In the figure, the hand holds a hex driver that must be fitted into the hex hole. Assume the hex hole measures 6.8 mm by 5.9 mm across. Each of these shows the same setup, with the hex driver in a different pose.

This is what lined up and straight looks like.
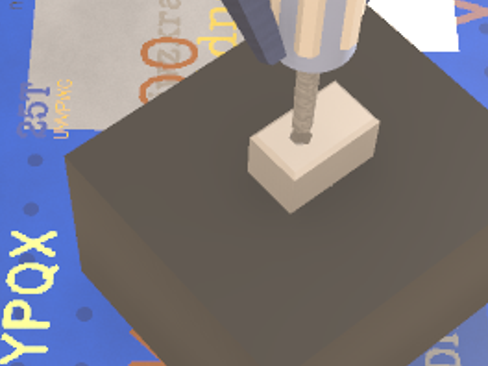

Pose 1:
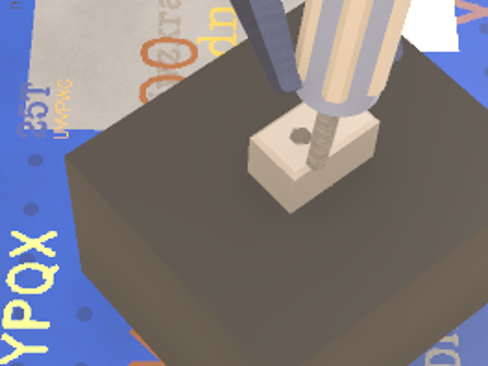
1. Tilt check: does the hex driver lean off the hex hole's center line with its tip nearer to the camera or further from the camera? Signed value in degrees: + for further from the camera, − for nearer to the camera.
1
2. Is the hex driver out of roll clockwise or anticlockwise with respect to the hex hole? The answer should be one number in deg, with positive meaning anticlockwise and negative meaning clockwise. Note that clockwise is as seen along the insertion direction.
0
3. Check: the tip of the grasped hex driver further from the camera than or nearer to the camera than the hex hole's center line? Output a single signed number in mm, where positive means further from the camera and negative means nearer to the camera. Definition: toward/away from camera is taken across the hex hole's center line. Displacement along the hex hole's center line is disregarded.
-9.0
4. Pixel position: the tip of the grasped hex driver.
(316, 163)
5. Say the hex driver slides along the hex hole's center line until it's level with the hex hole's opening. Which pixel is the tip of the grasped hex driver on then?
(316, 164)

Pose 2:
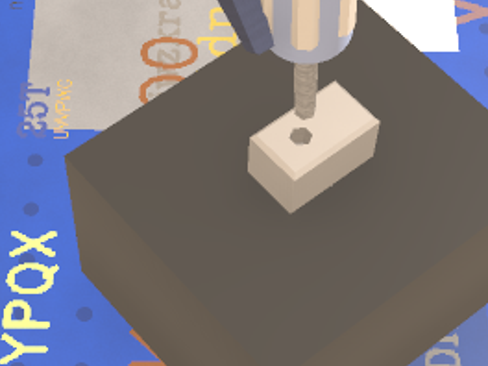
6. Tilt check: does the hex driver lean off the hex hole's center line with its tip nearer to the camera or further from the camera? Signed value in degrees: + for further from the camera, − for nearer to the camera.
4
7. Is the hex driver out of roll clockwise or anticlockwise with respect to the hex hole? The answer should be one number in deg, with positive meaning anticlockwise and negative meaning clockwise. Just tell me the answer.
7
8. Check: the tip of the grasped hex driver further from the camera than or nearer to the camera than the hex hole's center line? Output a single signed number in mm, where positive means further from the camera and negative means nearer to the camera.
-1.8
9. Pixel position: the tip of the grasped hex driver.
(304, 111)
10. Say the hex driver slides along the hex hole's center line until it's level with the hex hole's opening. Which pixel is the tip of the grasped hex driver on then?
(301, 141)

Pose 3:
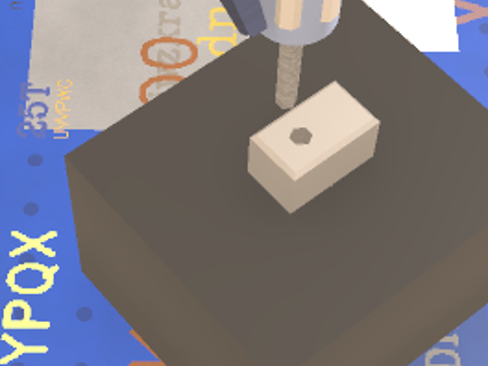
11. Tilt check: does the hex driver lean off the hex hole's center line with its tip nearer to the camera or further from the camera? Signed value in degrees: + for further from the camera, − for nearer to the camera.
0
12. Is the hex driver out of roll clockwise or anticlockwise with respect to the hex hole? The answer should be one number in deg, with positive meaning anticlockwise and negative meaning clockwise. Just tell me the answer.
-1
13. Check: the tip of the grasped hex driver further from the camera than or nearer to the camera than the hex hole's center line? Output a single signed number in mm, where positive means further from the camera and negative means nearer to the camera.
4.9
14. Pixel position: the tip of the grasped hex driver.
(285, 101)
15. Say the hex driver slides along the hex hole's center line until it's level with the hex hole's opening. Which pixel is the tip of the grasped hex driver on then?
(283, 120)
